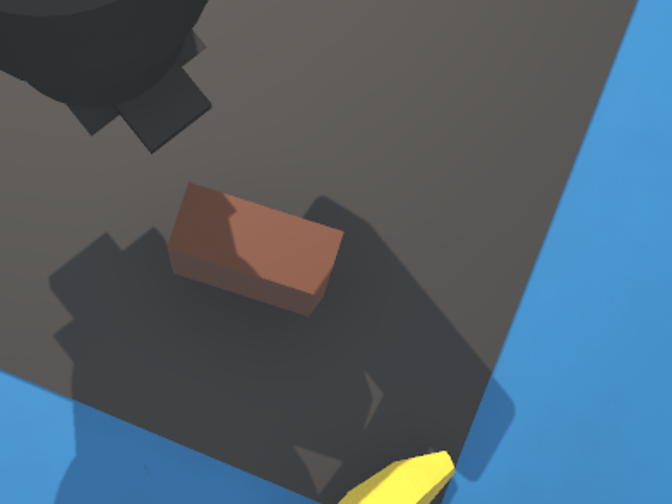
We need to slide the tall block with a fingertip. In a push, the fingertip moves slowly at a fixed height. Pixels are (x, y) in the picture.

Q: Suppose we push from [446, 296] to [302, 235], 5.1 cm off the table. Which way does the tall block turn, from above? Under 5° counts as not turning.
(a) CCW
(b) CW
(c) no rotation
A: a
